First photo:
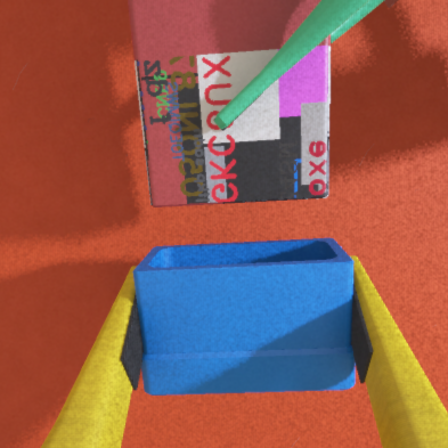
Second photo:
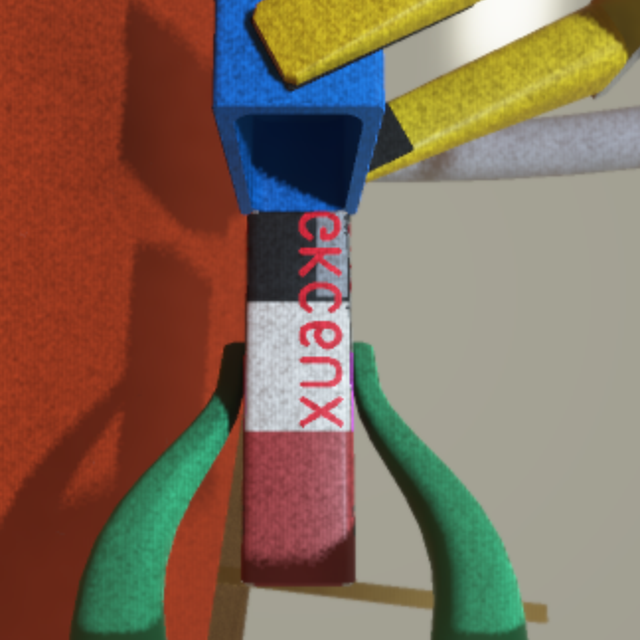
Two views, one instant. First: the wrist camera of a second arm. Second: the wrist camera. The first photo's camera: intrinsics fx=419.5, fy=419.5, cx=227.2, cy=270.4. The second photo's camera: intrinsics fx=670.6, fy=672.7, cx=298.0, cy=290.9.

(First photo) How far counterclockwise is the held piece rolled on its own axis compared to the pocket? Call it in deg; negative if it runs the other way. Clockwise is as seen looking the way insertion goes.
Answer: 0
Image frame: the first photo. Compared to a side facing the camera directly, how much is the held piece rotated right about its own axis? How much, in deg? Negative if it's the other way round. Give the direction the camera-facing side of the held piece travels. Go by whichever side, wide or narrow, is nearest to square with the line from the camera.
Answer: -1
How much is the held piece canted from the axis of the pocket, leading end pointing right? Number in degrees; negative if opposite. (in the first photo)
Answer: 0
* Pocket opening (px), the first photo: (242, 253)
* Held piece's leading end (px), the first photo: (239, 198)
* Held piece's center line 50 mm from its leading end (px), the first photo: (230, 32)
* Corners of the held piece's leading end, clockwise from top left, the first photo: (152, 207), (163, 199), (317, 190), (327, 198)
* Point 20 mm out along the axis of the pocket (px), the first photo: (239, 195)
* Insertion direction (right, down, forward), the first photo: [0.06, 0.95, 0.29]
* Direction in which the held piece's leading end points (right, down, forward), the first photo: [0.06, 0.95, 0.29]
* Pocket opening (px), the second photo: (298, 172)
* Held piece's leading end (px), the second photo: (298, 247)
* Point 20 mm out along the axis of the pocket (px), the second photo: (298, 251)
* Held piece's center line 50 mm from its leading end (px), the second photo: (298, 463)
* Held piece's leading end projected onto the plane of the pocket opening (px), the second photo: (298, 172)
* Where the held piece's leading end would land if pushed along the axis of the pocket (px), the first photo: (242, 253)
